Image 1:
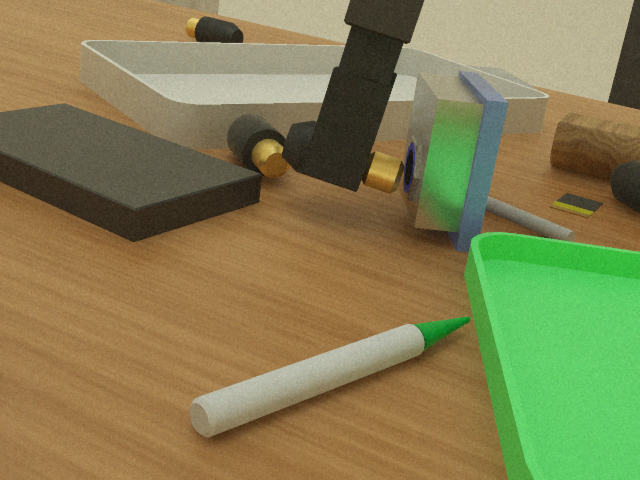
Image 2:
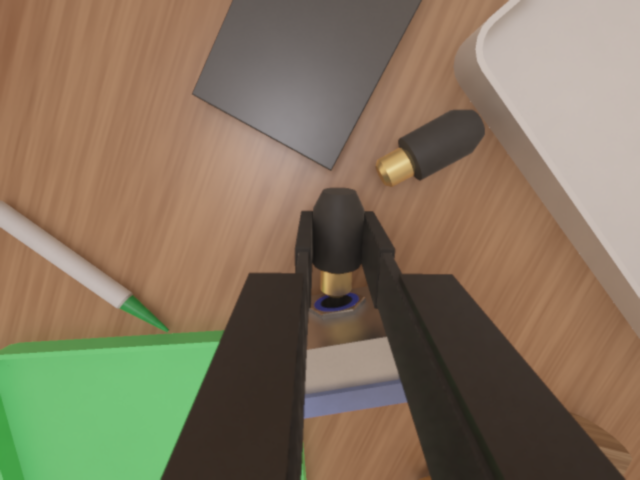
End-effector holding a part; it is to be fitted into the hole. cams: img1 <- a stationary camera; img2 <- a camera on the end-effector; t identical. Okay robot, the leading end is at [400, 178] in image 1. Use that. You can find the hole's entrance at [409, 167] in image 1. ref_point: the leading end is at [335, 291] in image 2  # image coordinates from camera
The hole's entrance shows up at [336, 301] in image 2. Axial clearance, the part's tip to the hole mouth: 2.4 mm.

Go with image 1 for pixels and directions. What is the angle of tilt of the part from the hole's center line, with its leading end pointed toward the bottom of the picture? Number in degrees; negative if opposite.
12
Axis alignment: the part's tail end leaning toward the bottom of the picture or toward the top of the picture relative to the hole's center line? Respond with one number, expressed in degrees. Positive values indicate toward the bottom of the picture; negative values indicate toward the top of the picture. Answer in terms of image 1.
-12
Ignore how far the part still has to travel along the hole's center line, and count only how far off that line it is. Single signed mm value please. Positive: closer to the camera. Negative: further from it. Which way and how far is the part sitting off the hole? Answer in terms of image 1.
-1.6
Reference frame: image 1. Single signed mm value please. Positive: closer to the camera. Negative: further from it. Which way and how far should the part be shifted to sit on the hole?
1.6
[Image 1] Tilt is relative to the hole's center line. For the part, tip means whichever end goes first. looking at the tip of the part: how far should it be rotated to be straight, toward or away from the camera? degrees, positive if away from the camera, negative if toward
+8°
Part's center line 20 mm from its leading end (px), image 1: [349, 161]
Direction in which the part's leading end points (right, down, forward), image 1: [0.95, 0.32, -0.03]
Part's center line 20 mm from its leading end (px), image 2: [337, 249]
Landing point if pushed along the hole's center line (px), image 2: [336, 296]
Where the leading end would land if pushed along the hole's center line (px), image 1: [406, 179]
